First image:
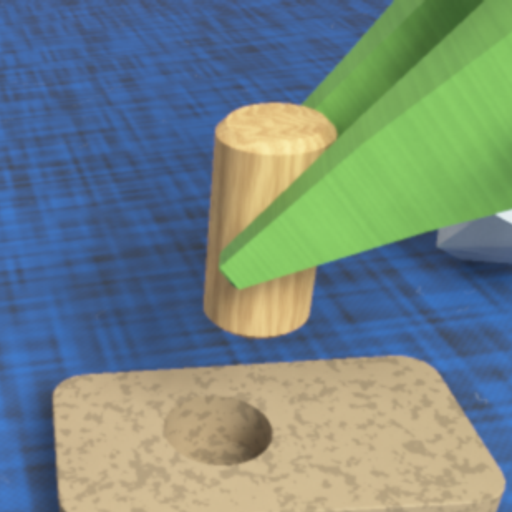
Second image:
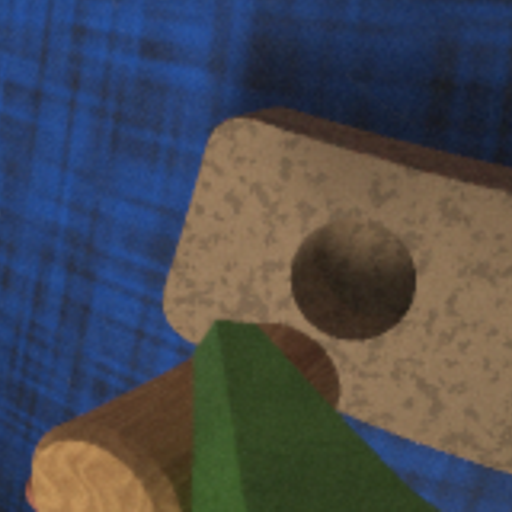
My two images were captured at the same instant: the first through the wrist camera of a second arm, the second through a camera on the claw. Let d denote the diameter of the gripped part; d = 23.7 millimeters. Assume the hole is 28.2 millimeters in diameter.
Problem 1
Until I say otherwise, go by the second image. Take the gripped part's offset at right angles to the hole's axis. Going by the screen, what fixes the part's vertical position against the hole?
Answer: Bring it higher
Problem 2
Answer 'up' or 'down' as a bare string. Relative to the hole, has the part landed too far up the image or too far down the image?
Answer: down
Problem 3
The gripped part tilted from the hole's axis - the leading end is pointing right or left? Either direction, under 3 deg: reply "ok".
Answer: ok
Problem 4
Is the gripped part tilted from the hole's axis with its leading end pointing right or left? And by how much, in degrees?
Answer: 0 deg
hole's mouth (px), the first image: [217, 428]
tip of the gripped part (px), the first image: [255, 314]
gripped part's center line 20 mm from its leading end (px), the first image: [263, 237]
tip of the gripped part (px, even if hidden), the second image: [279, 380]
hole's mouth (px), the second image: [351, 280]
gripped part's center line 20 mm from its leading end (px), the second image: [211, 429]
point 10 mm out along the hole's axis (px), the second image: [331, 296]
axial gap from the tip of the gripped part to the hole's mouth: 38.0 mm
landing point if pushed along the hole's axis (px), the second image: [367, 306]
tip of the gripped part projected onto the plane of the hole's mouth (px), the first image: [241, 438]
